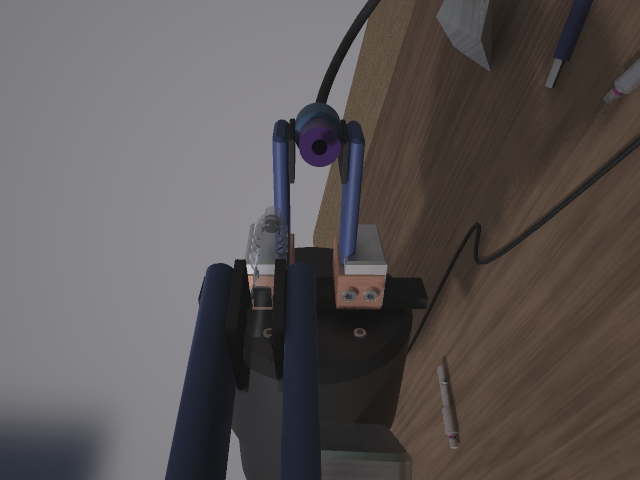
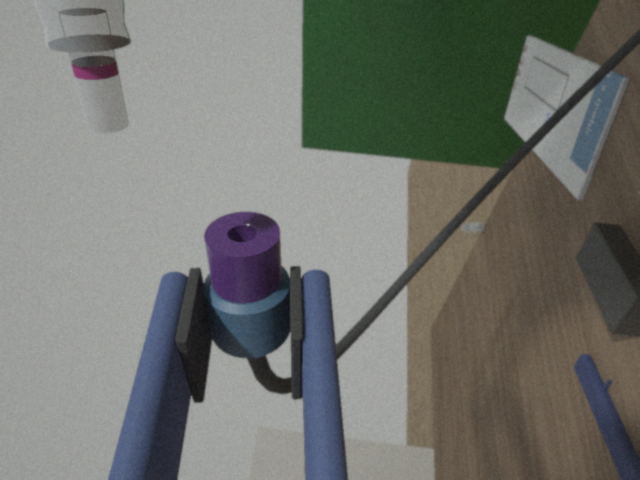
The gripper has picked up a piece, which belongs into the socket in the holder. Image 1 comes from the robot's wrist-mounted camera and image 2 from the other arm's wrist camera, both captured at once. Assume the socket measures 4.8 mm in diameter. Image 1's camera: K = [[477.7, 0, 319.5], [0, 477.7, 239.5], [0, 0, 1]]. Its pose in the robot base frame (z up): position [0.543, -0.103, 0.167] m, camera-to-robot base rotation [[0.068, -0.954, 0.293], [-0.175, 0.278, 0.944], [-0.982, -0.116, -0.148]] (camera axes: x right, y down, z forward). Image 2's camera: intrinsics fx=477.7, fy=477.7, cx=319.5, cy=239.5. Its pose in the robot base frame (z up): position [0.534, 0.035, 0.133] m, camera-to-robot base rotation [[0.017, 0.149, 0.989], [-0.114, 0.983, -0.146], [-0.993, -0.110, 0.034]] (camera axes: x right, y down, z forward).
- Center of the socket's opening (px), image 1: (319, 147)
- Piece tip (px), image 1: (272, 213)
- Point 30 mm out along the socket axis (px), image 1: (323, 187)
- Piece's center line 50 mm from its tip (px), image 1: (260, 328)
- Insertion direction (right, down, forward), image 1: [-0.03, -0.50, 0.87]
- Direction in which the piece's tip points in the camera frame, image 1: [-0.05, -0.45, 0.89]
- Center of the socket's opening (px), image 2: (242, 232)
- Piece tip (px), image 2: (108, 126)
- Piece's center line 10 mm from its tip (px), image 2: (87, 34)
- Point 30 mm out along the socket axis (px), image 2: (224, 43)
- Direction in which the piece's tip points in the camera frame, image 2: [-0.04, 0.82, 0.57]
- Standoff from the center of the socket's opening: 24 mm
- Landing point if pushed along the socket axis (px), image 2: (148, 276)
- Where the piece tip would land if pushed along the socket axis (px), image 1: (277, 179)
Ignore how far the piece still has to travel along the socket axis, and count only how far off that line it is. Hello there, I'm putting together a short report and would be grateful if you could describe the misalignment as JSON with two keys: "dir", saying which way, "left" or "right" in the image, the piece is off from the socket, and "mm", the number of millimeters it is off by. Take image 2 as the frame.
{"dir": "left", "mm": 15}
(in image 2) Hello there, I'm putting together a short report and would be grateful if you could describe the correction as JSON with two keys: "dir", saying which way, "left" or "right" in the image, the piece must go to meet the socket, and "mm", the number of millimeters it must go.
{"dir": "right", "mm": 15}
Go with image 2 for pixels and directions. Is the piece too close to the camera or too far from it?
Too close
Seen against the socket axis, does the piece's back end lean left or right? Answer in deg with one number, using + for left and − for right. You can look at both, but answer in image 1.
-1
